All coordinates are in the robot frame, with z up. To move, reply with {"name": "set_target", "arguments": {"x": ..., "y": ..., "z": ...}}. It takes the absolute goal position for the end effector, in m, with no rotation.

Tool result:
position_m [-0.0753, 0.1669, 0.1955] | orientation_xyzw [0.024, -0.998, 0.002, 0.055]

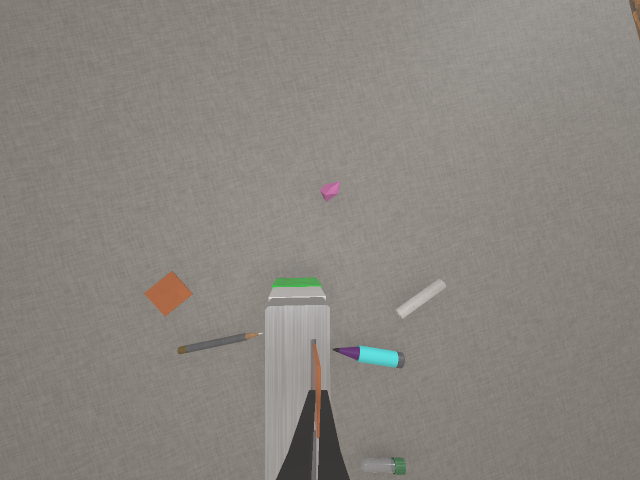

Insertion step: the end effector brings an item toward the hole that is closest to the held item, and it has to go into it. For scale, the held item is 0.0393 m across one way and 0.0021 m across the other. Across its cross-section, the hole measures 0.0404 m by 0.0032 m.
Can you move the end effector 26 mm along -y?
{"name": "set_target", "arguments": {"x": -0.0753, "y": 0.1409, "z": 0.1955}}
